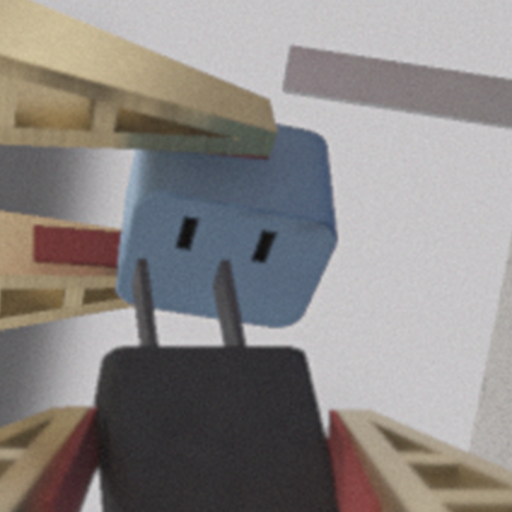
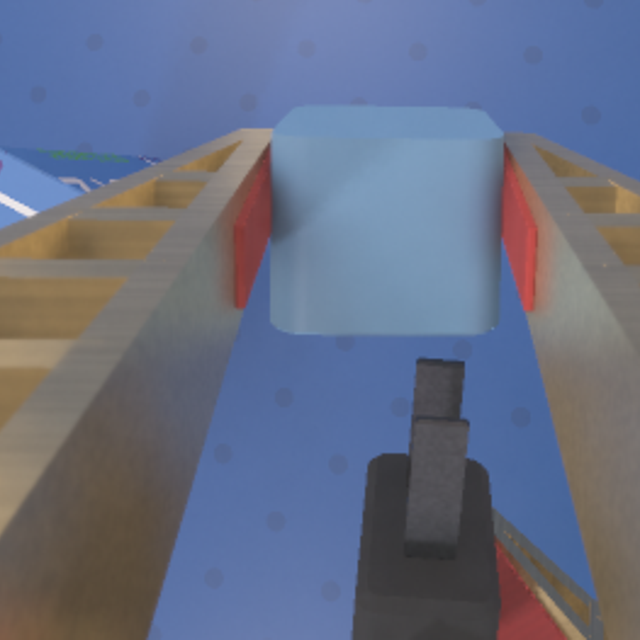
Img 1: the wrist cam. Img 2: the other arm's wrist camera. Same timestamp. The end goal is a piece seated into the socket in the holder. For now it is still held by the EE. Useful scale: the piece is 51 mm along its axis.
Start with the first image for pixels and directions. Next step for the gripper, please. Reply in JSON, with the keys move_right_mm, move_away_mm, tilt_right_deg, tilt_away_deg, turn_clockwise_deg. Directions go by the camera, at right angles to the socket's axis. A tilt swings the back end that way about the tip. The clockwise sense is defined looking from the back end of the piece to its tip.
{"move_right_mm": 7.0, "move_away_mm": 2.5, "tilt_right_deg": -9, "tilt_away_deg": -5, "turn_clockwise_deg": 2}
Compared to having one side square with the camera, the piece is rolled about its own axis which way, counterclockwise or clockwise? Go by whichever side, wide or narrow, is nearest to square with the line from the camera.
Clockwise
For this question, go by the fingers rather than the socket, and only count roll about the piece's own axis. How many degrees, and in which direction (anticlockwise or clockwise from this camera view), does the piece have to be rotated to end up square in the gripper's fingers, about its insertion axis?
11°, anticlockwise
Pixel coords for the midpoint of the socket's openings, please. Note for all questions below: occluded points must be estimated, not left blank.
(225, 240)
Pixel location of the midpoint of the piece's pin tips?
(180, 270)
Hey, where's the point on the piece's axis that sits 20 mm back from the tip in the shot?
(198, 381)
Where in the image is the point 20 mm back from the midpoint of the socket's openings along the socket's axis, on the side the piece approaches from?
(225, 335)
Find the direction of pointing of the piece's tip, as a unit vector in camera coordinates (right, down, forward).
[-0.15, -0.82, 0.56]
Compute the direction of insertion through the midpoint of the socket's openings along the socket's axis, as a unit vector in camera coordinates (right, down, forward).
[0.01, -0.77, 0.64]
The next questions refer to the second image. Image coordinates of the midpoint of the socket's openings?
(432, 295)
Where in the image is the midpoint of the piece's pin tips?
(441, 388)
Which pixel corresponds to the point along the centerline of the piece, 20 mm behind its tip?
(428, 527)
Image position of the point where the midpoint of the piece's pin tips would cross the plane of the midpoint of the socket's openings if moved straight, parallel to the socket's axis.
(443, 313)
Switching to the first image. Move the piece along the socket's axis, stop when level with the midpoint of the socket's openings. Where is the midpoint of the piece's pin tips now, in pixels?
(182, 227)
